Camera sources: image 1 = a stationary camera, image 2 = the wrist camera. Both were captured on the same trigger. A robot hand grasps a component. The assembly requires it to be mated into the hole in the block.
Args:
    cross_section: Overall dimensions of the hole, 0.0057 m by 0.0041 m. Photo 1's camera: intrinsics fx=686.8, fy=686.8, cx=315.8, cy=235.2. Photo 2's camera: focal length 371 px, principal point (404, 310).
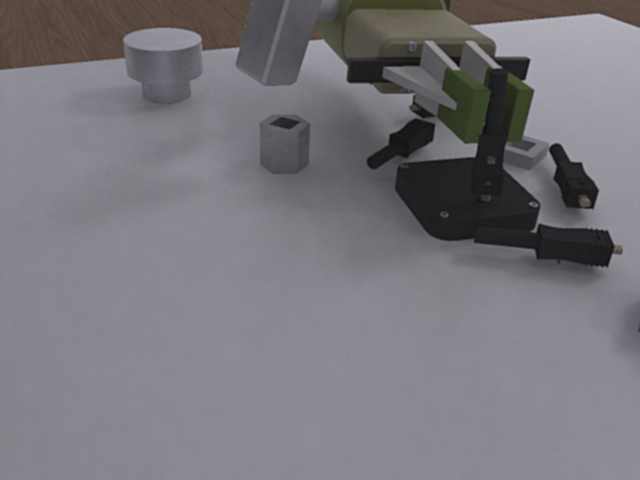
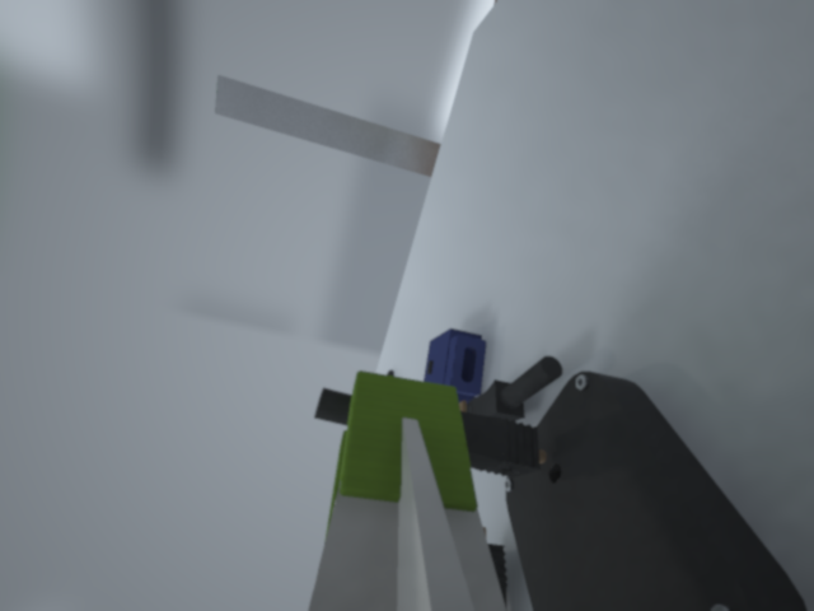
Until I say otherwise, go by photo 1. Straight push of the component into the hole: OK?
No. Tilt the component's back end 4 deg right and 3 deg farther from the camera, pivoting on its tip. Twist it 24 deg counterclockwise, as seen from its back end. Move the component 0.20 cm left and 0.38 cm farther from the camera. Then guide it straight in.
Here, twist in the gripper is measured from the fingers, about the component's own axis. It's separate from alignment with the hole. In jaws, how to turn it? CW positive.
-24°
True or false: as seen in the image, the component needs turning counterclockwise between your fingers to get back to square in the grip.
True
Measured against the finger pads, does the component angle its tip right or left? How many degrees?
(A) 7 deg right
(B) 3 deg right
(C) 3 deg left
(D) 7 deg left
A
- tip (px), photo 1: (484, 199)
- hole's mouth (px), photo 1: (480, 200)
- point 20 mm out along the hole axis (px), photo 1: (487, 163)
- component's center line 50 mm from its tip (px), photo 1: (495, 101)
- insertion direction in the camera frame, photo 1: [-0.04, 0.84, 0.53]
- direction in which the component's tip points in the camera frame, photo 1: [0.04, 0.83, 0.55]
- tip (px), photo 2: (541, 457)
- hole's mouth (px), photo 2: (554, 472)
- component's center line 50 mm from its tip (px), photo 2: (372, 415)
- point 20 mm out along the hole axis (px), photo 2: (487, 461)
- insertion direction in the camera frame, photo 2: [0.96, 0.22, 0.16]
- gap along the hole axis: 0.28 cm
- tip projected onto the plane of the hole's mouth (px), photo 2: (550, 458)
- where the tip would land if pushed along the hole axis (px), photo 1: (483, 204)
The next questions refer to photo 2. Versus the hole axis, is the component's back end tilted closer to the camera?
yes
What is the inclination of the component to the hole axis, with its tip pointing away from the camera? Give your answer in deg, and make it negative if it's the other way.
+4
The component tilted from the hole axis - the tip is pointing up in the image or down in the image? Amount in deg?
down, 3 deg
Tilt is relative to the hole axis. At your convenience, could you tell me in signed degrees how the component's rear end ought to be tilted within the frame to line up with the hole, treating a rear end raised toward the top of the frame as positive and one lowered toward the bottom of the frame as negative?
-3°
